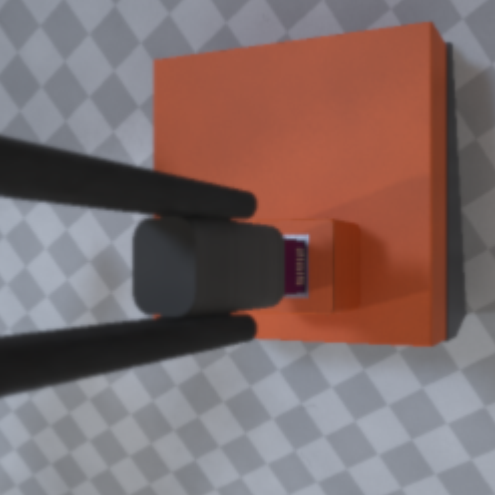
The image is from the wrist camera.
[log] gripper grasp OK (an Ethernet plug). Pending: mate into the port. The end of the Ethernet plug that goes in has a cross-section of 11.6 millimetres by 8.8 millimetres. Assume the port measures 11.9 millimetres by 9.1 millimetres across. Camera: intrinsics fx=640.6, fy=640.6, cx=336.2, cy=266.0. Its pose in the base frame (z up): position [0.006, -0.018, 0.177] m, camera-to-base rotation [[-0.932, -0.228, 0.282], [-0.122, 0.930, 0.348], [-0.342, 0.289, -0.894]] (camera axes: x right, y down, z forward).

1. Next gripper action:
It's lined up and straight, so guide it straight in.
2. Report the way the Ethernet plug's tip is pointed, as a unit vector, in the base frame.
[-0.07, 0.28, -0.96]
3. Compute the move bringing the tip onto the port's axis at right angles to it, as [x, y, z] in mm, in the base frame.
[0.0, 0.0, 0.0]
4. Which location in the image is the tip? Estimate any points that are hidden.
[290, 266]
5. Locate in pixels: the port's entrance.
[290, 266]
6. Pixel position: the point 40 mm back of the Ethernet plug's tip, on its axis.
[184, 266]
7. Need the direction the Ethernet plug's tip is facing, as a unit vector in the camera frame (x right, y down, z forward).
[0.36, 0.00, 0.93]
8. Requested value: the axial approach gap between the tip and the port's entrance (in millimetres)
0 mm
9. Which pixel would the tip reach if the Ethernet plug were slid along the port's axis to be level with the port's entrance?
[290, 266]
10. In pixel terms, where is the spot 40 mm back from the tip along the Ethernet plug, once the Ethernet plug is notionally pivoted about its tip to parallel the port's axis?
[184, 266]
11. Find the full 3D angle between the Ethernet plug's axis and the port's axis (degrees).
0 degrees
